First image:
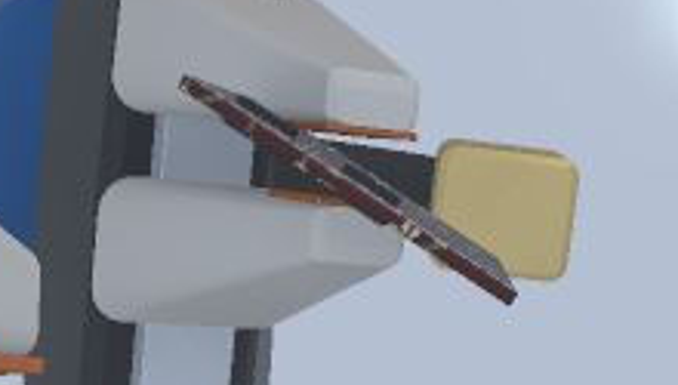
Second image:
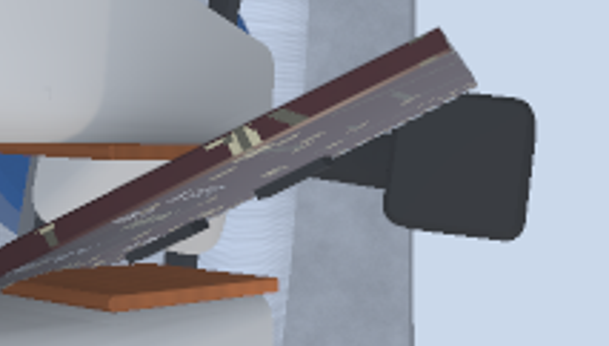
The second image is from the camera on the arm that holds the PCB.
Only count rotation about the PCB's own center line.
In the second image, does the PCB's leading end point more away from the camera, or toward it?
away

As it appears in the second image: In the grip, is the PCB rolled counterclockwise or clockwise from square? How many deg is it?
27 degrees counterclockwise

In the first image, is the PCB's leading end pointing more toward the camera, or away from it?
toward

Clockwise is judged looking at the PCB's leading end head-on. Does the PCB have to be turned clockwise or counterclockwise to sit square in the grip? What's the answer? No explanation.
counterclockwise
